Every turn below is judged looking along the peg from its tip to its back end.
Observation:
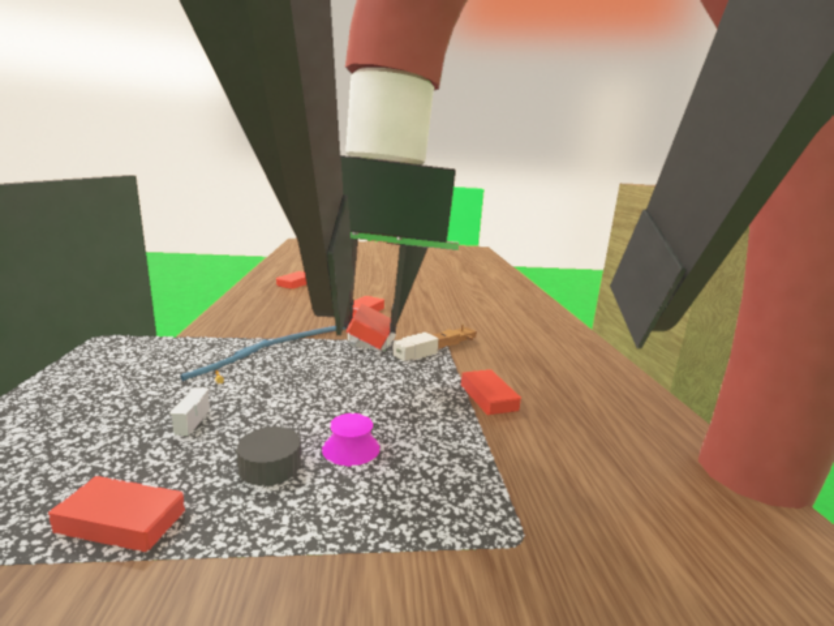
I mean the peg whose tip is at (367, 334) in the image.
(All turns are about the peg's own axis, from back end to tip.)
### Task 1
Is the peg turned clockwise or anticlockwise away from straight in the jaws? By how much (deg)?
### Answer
Clockwise, 22°
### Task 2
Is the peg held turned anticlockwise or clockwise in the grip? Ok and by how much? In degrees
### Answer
Clockwise, 22°
